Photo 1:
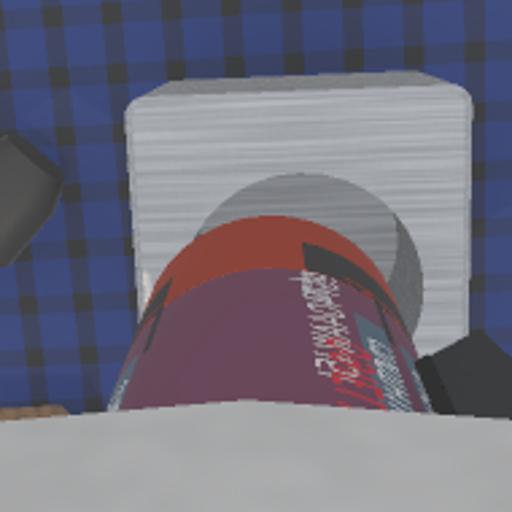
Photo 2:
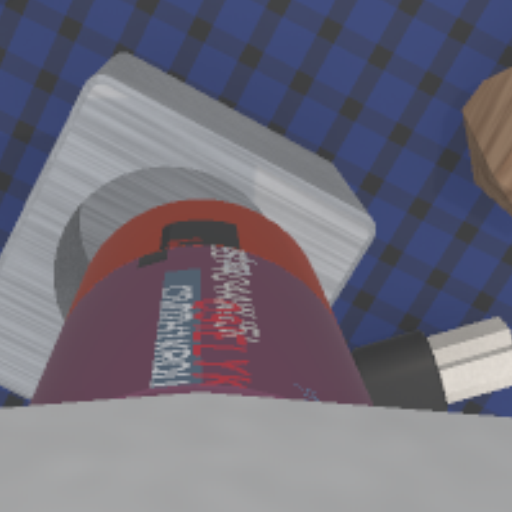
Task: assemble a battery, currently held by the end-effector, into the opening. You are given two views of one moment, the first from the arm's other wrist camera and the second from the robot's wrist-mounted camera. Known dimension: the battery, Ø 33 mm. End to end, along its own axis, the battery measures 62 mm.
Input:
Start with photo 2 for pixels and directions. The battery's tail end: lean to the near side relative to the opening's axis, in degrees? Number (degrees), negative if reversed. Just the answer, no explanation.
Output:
2
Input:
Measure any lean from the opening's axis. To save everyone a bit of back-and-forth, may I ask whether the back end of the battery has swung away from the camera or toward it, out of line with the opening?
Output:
Toward
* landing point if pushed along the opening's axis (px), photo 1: (272, 306)
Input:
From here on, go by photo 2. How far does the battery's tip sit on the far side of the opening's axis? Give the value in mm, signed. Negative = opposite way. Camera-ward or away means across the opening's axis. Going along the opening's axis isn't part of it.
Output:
0.2
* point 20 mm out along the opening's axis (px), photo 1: (305, 336)
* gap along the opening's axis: 15.4 mm
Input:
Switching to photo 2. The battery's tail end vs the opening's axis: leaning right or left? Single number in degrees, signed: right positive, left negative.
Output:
0
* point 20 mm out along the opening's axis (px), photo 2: (163, 329)
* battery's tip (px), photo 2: (200, 319)
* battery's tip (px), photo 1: (271, 340)
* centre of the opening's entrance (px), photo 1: (302, 292)
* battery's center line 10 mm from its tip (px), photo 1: (271, 369)
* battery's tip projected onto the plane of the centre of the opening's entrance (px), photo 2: (199, 282)
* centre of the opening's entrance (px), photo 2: (168, 280)
